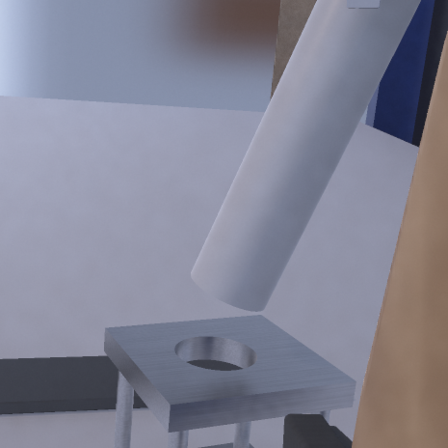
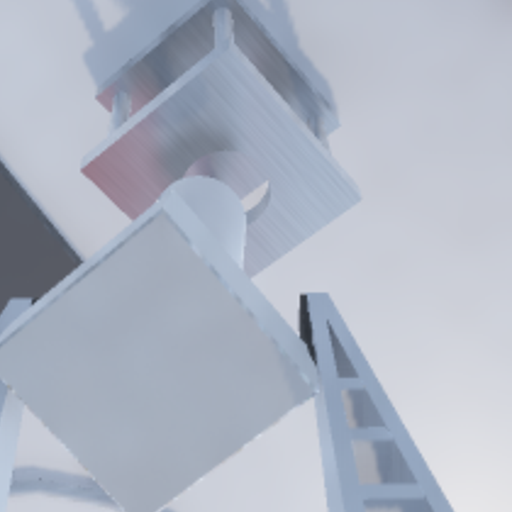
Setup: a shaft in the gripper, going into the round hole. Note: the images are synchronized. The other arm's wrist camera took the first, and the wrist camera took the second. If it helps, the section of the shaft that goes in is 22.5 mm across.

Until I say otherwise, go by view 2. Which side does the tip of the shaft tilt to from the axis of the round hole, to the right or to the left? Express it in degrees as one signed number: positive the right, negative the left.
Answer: +3
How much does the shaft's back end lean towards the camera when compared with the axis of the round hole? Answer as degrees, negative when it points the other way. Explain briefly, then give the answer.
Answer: Tip at (199, 223)
50 mm back along its center line: (182, 274)
If it were straight, that would be at (199, 350)
The difference has a component of 68.3 px nearer to the camera
At about 4.24 px/mm, that's 68.3 / 4.24 = 16.1 mm
Its back end leans asin(16.1 / 50) = 19° that way, so its tip points further from the camera
Answer: +19
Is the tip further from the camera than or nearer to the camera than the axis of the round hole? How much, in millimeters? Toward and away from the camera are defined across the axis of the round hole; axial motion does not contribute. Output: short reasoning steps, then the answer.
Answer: View 2: tip at (199, 223), round hole at (225, 191)
View 1: tip at (227, 289), round hole at (215, 352)
Let g be the gap along the axis, d the offset away from view 2's camera, and s the offset to the right in view 2
s ≈ -6.7 mm
In view 2 it looks 7.1 mm out along the axis: 0.47 g + 0.88 d + 0.02 s = 7.1
In view 1 it looks 17.5 mm out along the axis: 0.92 g + 0.07 d - 0.39 s = 17.5
Solving: g = 16.2 mm, d = -0.4 mm
Answer: 0.4 mm nearer
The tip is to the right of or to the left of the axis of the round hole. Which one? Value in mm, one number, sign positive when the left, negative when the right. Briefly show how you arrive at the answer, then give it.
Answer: Tip at (199, 223), round hole at (225, 191)
Gap along the axis ≈ 16.2 mm
Pushed straight in, it lands at (198, 190)
Its miss has a component of 26.7 px to the left
Scale that way ≈ 3.99 px/mm
Offset = 26.7 / 3.99 = 6.7 mm
Answer: +6.7
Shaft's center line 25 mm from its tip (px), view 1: (266, 209)
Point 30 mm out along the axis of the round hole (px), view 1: (225, 247)
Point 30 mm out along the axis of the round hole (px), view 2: (228, 254)
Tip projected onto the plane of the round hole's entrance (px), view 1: (222, 344)
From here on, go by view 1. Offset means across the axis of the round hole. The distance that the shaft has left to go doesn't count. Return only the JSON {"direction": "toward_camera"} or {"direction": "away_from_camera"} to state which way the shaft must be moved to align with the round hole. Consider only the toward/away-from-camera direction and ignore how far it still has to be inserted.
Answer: {"direction": "toward_camera"}
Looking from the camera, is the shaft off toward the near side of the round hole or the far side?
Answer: Far side
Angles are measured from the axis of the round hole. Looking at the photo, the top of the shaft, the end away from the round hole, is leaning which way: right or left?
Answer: right
